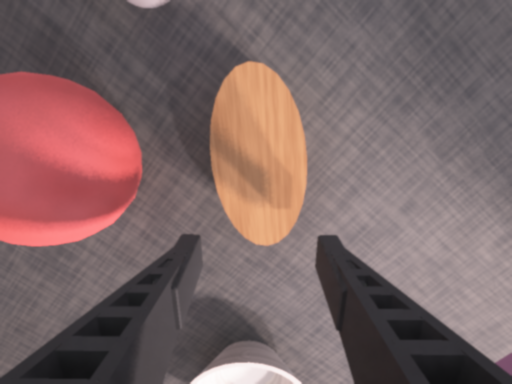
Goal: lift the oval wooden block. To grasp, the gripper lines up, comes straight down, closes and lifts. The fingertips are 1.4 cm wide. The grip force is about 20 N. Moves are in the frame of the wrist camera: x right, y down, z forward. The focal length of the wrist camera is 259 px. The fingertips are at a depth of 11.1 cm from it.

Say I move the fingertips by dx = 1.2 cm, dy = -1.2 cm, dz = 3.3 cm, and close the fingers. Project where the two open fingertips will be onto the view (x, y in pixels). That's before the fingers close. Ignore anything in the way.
(236, 216) and (324, 217)

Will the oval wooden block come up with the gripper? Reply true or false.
false
